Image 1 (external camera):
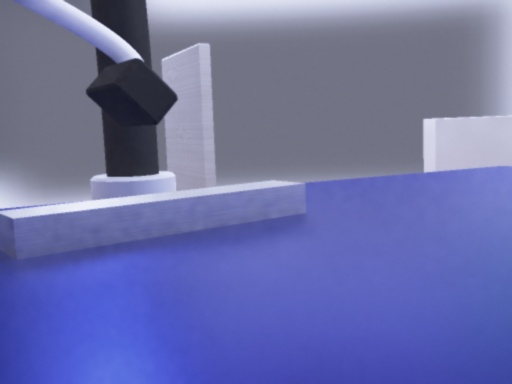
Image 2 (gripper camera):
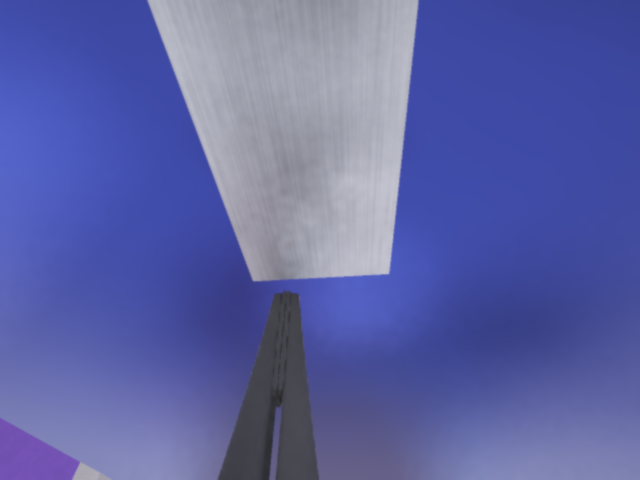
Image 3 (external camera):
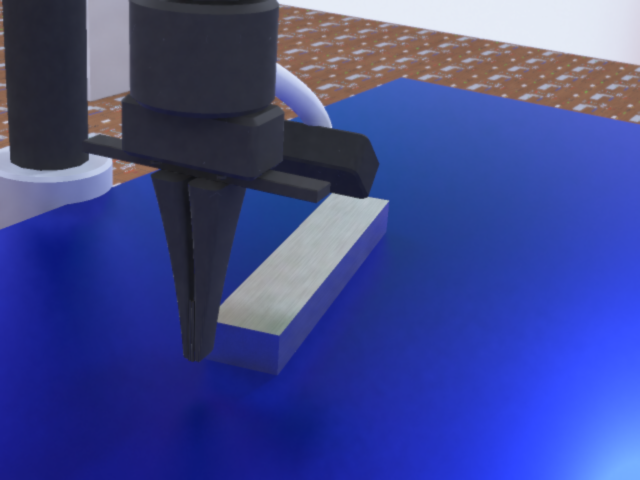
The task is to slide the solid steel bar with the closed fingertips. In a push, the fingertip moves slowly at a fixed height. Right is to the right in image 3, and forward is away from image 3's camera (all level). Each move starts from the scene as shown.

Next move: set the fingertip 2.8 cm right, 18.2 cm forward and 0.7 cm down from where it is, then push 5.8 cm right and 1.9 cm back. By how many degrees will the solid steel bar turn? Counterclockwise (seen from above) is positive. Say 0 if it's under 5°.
-21

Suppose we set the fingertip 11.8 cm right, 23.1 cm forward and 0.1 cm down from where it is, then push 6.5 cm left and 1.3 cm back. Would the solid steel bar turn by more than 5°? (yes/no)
yes

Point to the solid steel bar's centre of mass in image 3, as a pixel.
(310, 268)

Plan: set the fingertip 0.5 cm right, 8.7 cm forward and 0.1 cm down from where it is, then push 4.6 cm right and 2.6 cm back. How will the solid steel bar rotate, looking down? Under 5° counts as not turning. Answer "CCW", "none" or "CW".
CCW

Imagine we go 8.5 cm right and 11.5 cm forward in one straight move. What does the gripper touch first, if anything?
The solid steel bar

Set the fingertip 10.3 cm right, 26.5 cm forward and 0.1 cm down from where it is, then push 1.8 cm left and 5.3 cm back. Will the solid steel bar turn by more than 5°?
No.

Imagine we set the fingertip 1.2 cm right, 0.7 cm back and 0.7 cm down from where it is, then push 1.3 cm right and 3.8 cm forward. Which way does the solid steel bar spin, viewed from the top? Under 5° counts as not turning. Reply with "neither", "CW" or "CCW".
neither

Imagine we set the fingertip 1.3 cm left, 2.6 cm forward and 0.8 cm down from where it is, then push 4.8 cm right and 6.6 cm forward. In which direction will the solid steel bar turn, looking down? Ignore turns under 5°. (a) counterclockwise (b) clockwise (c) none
a
